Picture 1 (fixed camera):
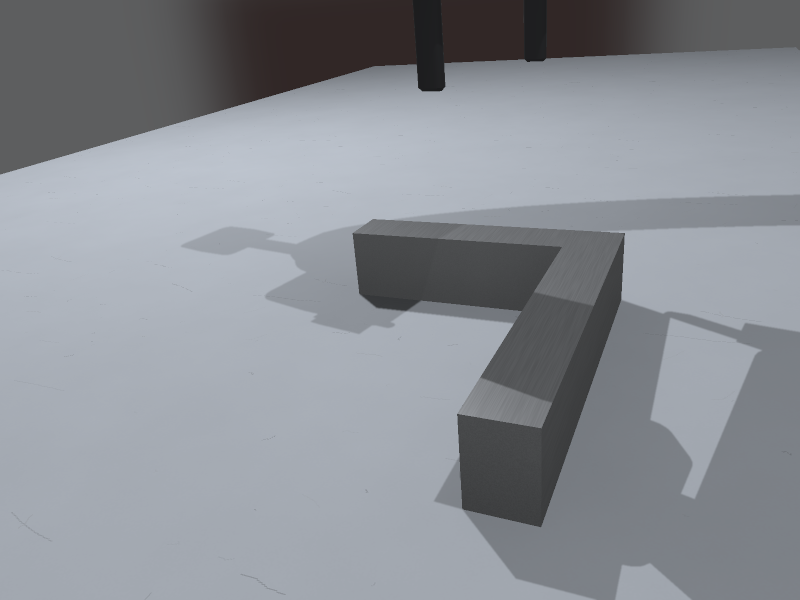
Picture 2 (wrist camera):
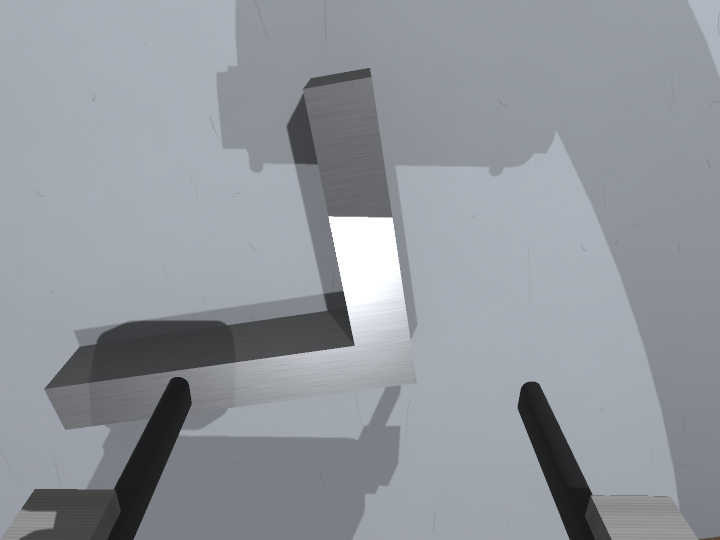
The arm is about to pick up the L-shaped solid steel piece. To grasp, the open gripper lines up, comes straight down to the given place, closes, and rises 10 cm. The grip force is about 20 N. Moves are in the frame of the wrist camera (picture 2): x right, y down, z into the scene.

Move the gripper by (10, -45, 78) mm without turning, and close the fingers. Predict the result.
It swings in the fingers, since they grip too far from its center of mass.
